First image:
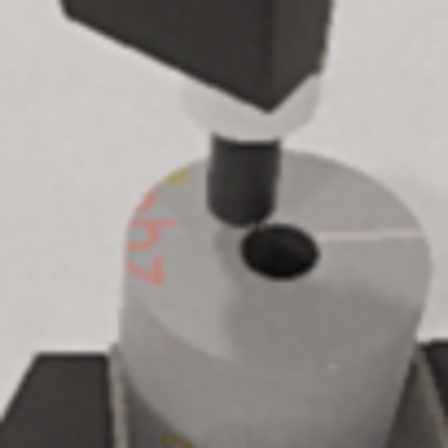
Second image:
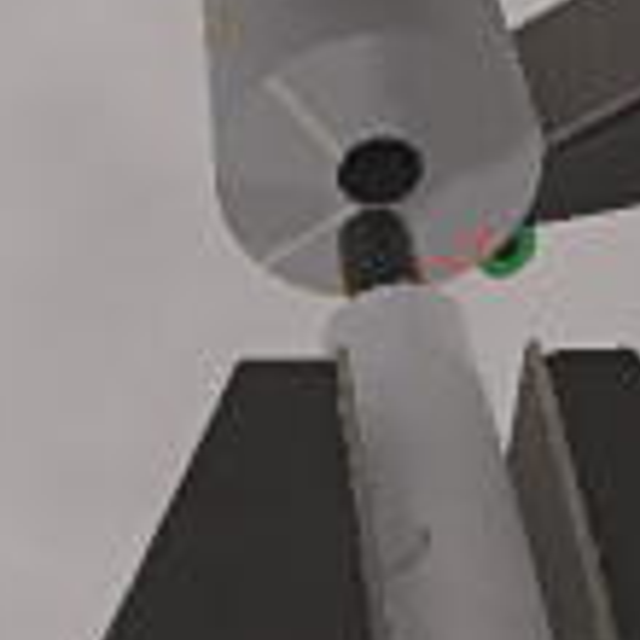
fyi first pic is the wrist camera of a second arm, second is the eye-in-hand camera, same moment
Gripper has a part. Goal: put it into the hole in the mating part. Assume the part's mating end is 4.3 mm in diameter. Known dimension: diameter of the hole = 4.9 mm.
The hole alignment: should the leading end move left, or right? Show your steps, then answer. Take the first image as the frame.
Leading end at (241, 204), hole at (279, 251)
Gap along the axis ≈ 1.8 mm
Pushed straight in, it lands at (238, 225)
Its miss has a component of 44.5 px left
Scale that way ≈ 16.73 px/mm
Offset = 44.5 / 16.73 = 2.7 mm
Answer: right

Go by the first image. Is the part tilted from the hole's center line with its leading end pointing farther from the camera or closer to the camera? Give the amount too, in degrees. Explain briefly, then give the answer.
If it were straight, the part would be seen about 46° from end-on
It's seen about 46° from end-on
Its rear end leans 46 - 46 = 0°
Answer: 0 deg

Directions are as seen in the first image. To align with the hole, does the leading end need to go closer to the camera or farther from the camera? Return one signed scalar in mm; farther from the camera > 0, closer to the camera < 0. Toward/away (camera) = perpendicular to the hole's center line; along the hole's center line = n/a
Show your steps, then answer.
The first image: leading end at (241, 204), hole at (279, 251)
The second image: leading end at (373, 236), hole at (380, 172)
Let g be the gap along the axis, d the offset away from the first image's camera, and s the offset to the right in the first image
s ≈ -2.7 mm
In the first image it looks 2.4 mm out along the axis: 0.7 g + 0.71 d + 0.01 s = 2.4
In the second image it looks -1.1 mm across the axis (right is positive): -0.98 d - 0.22 s = -1.1
Solving: g = 1.7 mm, d = 1.7 mm
Answer: -1.7
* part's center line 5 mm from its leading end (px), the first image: (246, 141)
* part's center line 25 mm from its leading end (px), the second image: (442, 573)
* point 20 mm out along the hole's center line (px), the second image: (427, 415)
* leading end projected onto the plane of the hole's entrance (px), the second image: (369, 216)
